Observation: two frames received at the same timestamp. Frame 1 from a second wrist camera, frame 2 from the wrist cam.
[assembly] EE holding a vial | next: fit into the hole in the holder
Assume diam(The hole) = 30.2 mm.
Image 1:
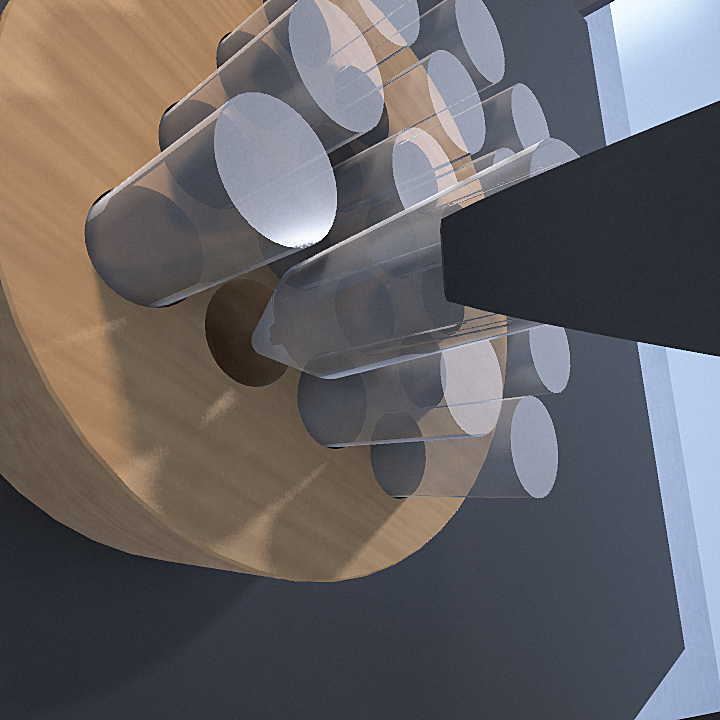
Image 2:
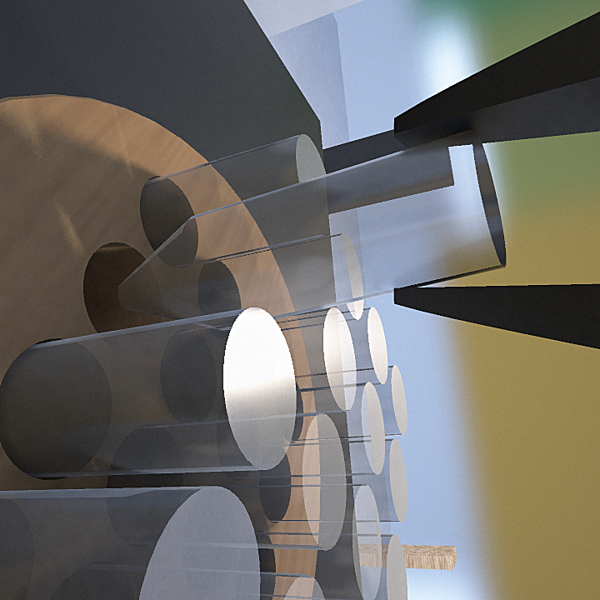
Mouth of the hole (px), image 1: (252, 332)
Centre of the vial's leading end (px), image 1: (262, 342)
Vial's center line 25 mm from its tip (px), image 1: (320, 320)
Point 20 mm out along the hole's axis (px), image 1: (301, 318)
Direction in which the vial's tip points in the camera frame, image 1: [-0.68, 0.19, 0.71]
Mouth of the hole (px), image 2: (127, 297)
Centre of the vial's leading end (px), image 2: (127, 295)
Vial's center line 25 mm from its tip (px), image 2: (210, 273)
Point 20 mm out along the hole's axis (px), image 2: (189, 284)
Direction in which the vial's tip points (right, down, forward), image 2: [-0.93, 0.22, 0.30]
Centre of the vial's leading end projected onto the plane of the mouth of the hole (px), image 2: (118, 297)
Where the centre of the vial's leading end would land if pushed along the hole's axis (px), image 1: (256, 344)

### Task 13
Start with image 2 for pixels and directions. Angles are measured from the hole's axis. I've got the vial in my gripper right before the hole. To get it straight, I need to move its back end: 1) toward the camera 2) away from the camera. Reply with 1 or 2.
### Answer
1

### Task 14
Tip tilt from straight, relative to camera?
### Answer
3° toward the camera.

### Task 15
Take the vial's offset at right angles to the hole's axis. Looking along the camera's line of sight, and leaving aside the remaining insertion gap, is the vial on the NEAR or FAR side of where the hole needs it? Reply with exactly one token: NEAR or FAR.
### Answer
NEAR

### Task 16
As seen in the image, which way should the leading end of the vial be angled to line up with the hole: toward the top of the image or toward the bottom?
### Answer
top

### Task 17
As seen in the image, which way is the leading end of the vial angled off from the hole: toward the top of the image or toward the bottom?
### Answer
bottom

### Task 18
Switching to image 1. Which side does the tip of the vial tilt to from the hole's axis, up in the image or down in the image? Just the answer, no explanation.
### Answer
Down

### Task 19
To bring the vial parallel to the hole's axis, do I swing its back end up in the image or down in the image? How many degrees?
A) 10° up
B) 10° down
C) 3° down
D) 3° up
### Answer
C
